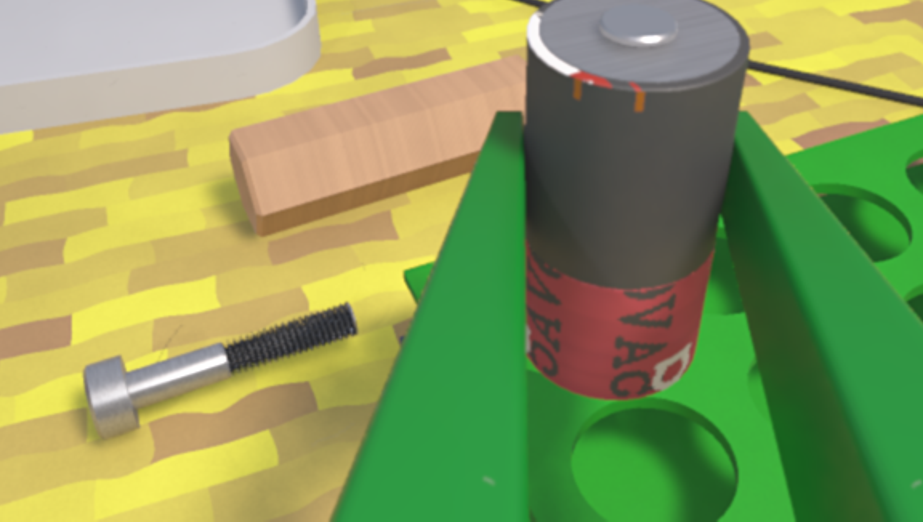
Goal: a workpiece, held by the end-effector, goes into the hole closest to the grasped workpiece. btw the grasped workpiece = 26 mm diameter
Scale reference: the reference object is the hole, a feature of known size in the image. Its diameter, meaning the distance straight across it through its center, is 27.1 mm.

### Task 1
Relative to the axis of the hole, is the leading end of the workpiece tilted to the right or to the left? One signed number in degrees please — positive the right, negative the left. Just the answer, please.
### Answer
-0.9
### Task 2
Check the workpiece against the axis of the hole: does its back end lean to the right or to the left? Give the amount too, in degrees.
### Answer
0.9° right
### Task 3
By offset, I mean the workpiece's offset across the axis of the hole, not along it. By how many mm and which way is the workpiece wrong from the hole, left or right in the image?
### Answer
9.3 mm left
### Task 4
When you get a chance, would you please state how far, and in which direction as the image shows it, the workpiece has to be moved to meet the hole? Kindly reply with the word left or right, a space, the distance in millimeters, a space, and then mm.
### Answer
right 9.3 mm
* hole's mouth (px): (654, 462)
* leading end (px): (606, 332)
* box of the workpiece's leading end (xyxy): [518, 271, 695, 402]
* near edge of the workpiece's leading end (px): (596, 400)
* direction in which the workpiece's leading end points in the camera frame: [-0.01, 0.82, 0.57]
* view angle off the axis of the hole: 37.2°
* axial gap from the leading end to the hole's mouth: 28.7 mm
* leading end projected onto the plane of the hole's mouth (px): (597, 455)
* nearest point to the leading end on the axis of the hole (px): (670, 339)
